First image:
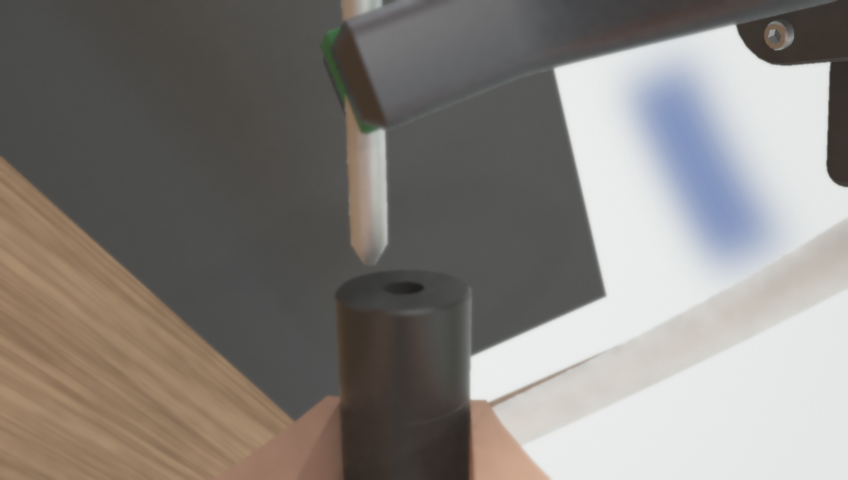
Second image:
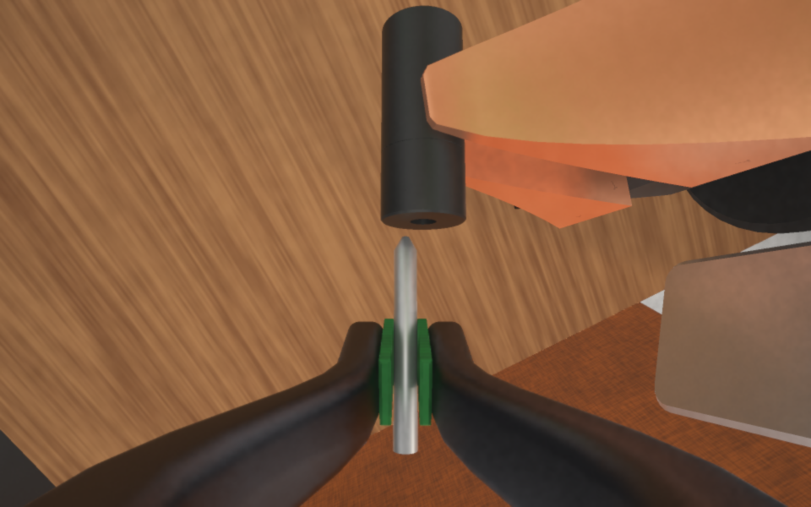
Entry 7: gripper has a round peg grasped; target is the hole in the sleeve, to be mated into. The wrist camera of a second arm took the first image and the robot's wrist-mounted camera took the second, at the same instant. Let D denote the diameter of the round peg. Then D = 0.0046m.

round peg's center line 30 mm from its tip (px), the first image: (362, 12)
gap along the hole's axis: 0.002 m
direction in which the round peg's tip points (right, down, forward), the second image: [0.00, -0.99, 0.14]
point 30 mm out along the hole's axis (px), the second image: (424, 380)
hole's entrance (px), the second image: (423, 221)
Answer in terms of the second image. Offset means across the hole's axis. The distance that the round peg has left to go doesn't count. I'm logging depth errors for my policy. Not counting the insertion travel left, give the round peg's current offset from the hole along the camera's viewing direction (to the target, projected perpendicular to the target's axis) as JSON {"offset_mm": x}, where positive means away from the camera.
{"offset_mm": 4}
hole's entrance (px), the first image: (403, 287)
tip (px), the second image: (405, 236)
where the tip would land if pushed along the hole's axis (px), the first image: (370, 281)
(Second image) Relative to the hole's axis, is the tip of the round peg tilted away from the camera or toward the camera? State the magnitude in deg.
0 degrees
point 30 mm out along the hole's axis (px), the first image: (399, 30)
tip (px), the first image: (369, 264)
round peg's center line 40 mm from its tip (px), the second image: (405, 444)
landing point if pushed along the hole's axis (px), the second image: (405, 225)
